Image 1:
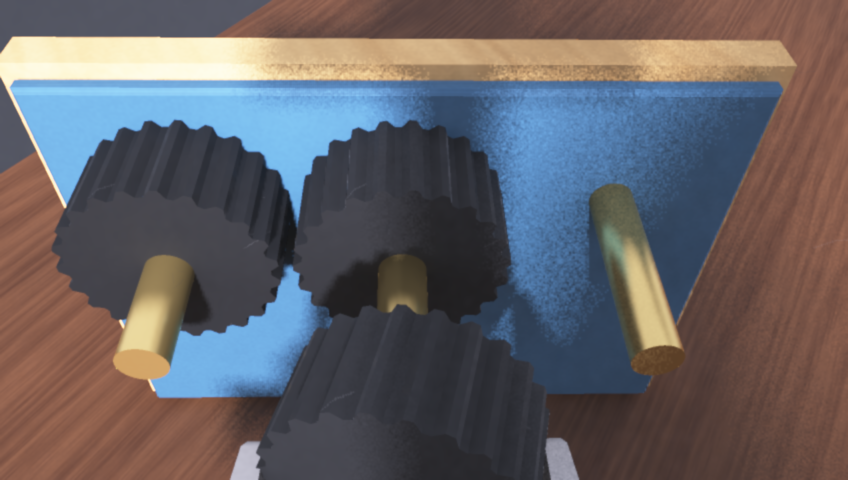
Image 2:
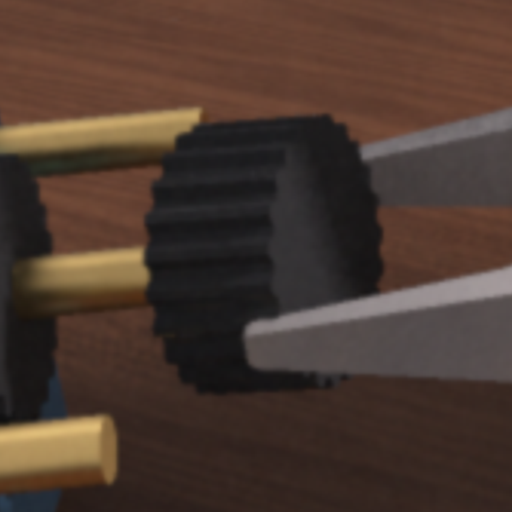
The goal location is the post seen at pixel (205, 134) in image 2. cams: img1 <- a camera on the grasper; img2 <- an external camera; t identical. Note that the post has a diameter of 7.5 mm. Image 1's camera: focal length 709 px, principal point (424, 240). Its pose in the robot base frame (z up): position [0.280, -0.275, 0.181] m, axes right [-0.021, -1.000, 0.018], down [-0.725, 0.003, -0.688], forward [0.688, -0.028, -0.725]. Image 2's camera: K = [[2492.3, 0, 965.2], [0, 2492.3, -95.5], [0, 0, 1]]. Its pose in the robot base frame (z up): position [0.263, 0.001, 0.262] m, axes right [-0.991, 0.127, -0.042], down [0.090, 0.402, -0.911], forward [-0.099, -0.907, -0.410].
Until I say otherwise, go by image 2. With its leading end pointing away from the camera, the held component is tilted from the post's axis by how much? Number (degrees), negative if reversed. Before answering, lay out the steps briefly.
If it were straight, the held component would be seen about 78° from end-on
It's seen about 63° from end-on
Its back end leans 78 - 63 = 15° towards the camera, so its leading end points away from the camera
So: 15
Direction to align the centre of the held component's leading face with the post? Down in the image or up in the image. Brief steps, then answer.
Leading end at (209, 258), post at (205, 134)
Gap along the axis ≈ 5.4 mm
Pushed straight on, it lands at (165, 262)
Its miss has a component of 123.4 px down in the image
Scale that way ≈ 7.65 px/mm
Offset = 123.4 / 7.65 = 16.1 mm
So: up
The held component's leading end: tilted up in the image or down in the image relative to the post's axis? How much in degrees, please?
up, 1°
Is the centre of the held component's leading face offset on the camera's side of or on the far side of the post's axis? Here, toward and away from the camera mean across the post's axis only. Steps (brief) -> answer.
Image 2: leading end at (209, 258), post at (205, 134)
Image 1: leading end at (421, 395), post at (657, 360)
Let g be the gap along the axis, d the offset away from image 2's camera, and s the offset downward in image 2
s ≈ 16.1 mm
In image 2 it looks -0.7 mm out along the axis: 0.98 g + 0.2 d = -0.7
In image 1 it looks -30.7 mm across the axis (right is positive): 0.61 d - 0.79 s = -30.7
Solving: g = 5.3 mm, d = -29.5 mm
So: camera's side
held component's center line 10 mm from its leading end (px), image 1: (403, 459)
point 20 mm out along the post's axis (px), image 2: (353, 120)
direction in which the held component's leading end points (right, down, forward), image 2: [-0.98, 0.09, 0.16]
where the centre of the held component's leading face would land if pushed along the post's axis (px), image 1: (420, 361)
